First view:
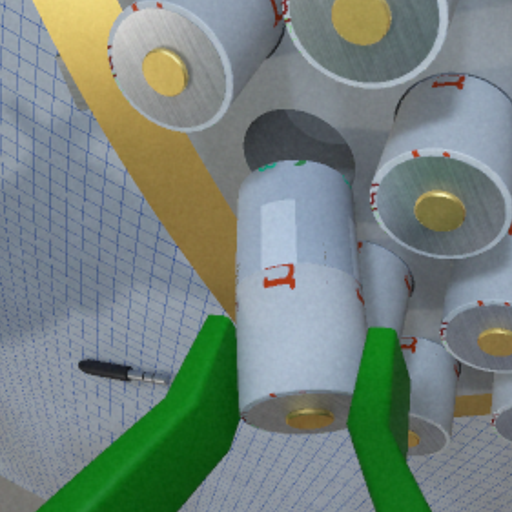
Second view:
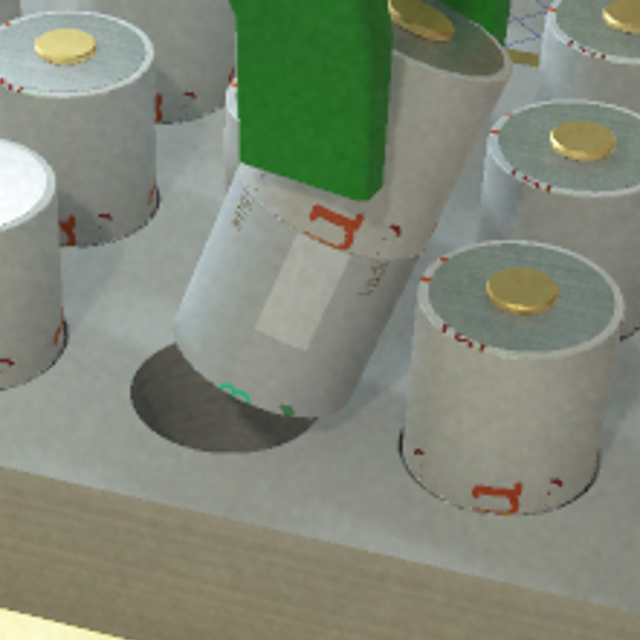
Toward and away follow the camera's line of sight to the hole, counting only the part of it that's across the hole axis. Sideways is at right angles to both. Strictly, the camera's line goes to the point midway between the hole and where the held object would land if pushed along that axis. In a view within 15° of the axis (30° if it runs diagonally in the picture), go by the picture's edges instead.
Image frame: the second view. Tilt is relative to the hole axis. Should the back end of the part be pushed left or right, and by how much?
Left, 20°
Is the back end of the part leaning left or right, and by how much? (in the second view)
Right, 20°
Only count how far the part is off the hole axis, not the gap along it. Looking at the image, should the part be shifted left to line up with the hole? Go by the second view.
Yes
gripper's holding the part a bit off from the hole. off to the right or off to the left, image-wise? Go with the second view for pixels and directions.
to the right
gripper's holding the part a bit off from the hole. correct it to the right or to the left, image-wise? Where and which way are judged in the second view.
to the left
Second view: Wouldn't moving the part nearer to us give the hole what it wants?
No
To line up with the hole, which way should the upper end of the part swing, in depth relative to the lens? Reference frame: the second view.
Toward the lens
